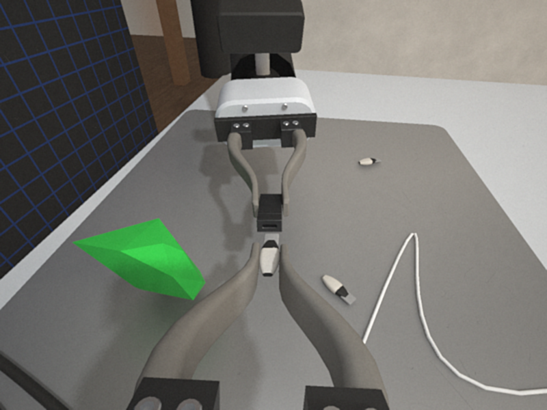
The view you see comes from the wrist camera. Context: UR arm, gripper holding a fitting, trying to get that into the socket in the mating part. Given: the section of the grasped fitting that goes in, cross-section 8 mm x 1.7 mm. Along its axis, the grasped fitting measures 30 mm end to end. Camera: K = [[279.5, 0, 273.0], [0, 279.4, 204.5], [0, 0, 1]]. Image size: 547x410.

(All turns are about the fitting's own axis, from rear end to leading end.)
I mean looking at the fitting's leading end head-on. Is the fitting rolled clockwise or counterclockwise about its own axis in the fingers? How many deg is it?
Clockwise, 7°
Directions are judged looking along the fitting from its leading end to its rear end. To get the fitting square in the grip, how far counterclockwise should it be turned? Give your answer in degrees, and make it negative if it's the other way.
7
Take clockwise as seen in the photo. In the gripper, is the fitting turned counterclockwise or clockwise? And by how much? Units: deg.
Counterclockwise, 7°
